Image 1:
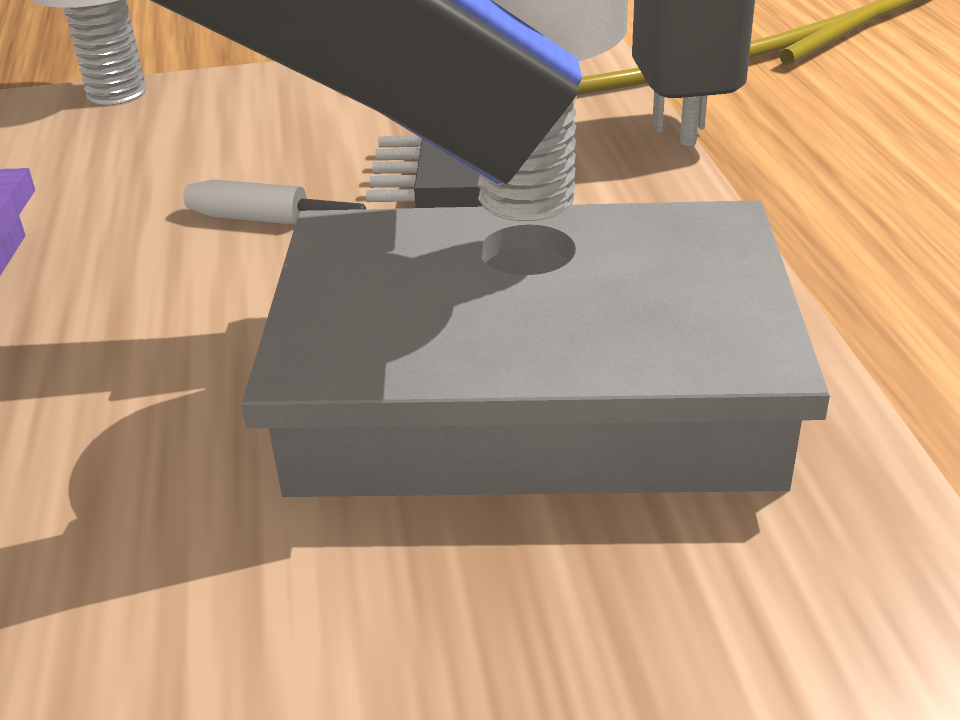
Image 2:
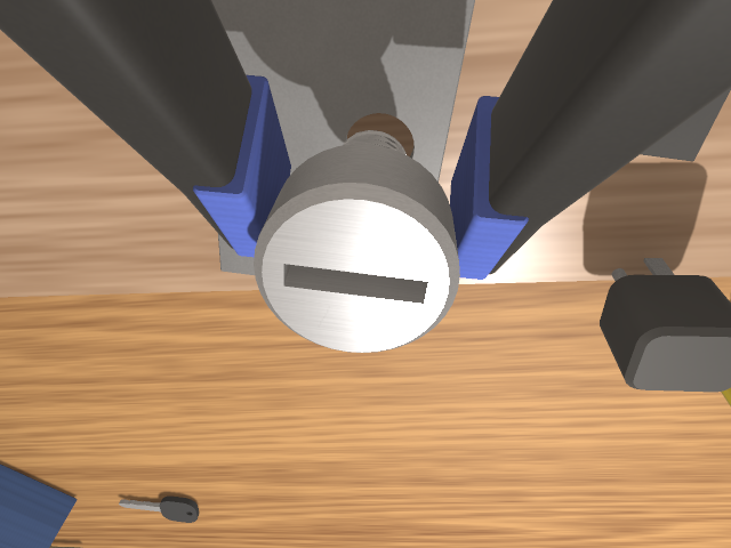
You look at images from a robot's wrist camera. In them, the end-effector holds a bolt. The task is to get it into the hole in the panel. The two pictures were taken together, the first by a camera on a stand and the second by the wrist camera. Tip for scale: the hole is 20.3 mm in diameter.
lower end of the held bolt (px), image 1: (526, 199)
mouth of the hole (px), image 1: (527, 249)
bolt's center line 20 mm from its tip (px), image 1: (525, 107)
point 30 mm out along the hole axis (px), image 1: (525, 117)
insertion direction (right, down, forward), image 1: [0.04, 0.80, 0.60]
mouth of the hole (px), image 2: (379, 148)
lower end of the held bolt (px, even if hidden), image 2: (372, 164)
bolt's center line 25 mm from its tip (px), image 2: (366, 207)
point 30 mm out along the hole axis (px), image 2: (372, 193)
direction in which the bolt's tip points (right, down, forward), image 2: [0.07, -0.57, 0.82]
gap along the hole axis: 13 mm
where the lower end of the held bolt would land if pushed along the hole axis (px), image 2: (375, 147)
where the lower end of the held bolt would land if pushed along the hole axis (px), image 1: (527, 251)
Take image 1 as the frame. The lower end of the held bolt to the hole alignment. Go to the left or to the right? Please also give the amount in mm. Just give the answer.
0 mm
